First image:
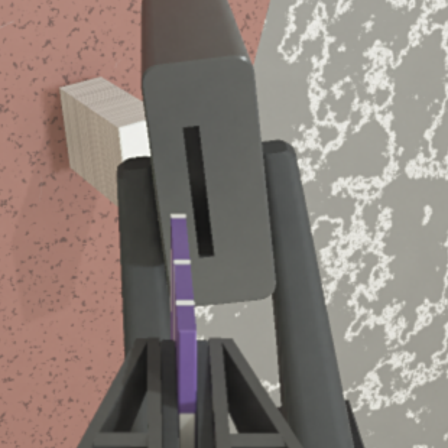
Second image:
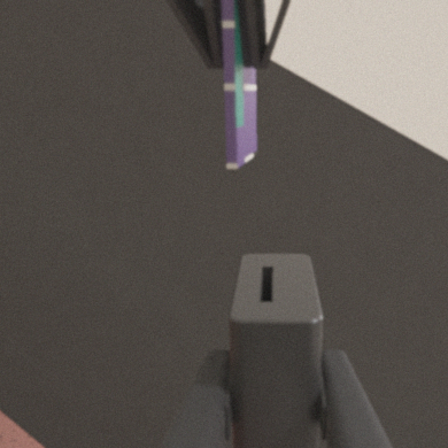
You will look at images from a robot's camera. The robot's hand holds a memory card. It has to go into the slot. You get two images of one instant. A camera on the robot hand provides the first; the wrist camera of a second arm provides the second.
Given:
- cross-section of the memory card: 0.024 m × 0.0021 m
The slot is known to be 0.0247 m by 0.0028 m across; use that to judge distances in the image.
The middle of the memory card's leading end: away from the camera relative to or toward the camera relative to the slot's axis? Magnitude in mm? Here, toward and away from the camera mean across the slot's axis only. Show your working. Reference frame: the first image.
The first image: leading end at [177, 289], slot at [198, 193]
The second image: leading end at [243, 161], slot at [266, 282]
Let g be the gap along the axis, d the offset away from the first image's camera, and s the offset to the right in the first image
s ≈ -4.9 mm
In the first image it looks 13.5 mm out along the axis: 0.39 g + 0.92 d + 0.03 s = 13.5
In the second image it looks 26.2 mm out along the axis: 0.94 g - 0.34 d - 0.01 s = 26.2
Solving: g = 28.8 mm, d = 2.6 mm
Answer: away, 2.6 mm
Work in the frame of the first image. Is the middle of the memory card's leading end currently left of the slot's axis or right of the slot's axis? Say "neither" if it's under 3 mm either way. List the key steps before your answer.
Leading end at [177, 289], slot at [198, 193]
Gap along the axis ≈ 28.8 mm
Pushed straight in, it lands at [172, 209]
Its miss has a component of 28.0 px left
Scale that way ≈ 5.75 px/mm
Offset = 28.0 / 5.75 = 4.9 mm
Answer: left
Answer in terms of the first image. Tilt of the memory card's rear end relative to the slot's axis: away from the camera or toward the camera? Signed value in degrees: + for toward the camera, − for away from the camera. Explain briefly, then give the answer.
If it were straight, the memory card would be seen about 28° from end-on
It's seen about 28° from end-on
Its rear end leans 28 - 28 = 0°
Answer: 0
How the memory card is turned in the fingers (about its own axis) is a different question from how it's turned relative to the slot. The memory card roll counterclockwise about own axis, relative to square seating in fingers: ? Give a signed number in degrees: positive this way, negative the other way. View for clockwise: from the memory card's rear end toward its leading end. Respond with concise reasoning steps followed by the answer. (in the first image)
Across its leading end, its midline runs from [170, 289] to [185, 289]
Square in the fingers, that would run from [170, 289] to [185, 289]
So it's rolled about 0°
Answer: 0
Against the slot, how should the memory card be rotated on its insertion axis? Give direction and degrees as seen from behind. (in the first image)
Anticlockwise 7°
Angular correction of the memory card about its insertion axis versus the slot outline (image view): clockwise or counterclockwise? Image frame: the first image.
counterclockwise
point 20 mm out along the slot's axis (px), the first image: [205, 244]
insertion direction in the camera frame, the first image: [0.03, -0.29, 0.96]
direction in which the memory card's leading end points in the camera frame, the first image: [0.03, -0.29, 0.96]
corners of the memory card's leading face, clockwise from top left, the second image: [226, 169], [247, 154], [256, 155], [237, 169]
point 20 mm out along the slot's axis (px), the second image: [266, 199]
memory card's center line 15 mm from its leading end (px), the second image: [241, 87]
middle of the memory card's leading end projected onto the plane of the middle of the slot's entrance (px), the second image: [245, 286]
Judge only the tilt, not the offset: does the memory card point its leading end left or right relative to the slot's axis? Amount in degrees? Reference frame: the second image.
0°
